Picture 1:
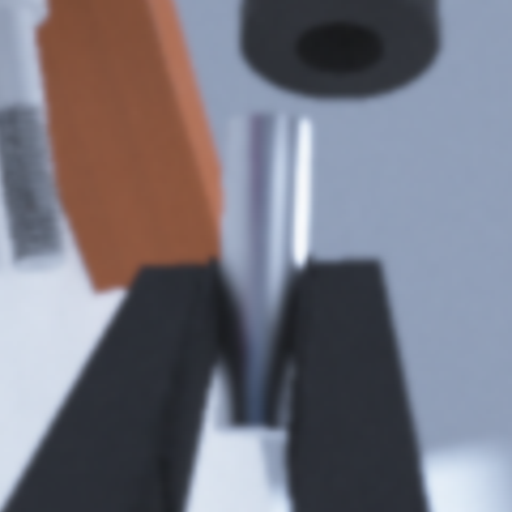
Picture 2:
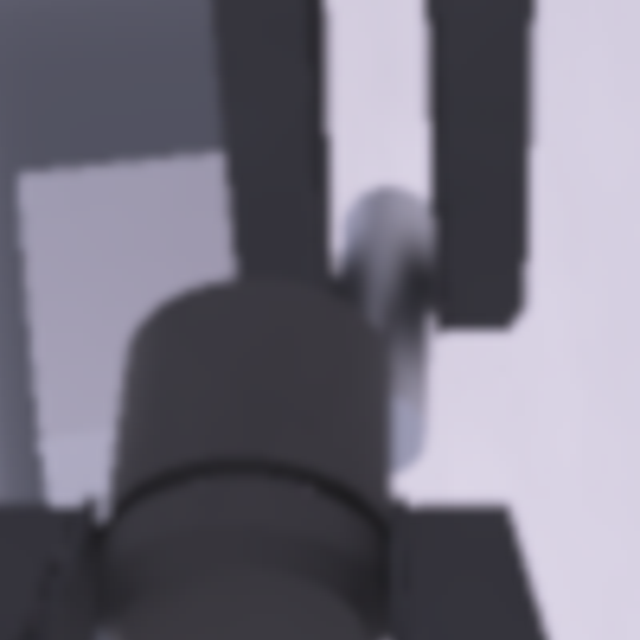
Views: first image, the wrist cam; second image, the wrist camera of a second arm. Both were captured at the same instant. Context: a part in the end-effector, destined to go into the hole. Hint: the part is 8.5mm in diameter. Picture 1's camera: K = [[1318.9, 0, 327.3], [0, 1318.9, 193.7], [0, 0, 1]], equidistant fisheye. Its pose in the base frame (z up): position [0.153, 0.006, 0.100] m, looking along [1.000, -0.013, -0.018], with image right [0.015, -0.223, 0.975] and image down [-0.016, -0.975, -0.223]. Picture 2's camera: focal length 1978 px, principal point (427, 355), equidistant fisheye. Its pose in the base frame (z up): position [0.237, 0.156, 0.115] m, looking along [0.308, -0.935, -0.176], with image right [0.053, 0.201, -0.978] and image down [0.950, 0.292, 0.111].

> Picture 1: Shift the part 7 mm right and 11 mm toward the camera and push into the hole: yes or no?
No. Swing the part's rear end 13° toward the camera, pivoting on its tip. Then make that move, and slide it straight in.
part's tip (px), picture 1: (268, 126)
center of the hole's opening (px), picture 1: (339, 48)
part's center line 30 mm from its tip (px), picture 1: (257, 415)
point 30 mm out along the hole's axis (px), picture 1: (338, 334)
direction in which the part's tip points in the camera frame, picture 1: [0.03, -0.96, 0.27]
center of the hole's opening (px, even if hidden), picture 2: (259, 369)
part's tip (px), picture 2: (372, 435)
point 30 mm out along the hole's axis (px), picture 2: (278, 105)
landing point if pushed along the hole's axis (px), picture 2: (372, 458)
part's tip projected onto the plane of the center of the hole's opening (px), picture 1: (269, 107)
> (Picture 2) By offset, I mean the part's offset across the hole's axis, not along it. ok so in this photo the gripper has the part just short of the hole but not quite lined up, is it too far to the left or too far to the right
too far to the right
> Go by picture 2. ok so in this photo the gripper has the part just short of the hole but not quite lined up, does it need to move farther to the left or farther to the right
farther to the left
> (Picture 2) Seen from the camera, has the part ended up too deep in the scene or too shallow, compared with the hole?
Too deep
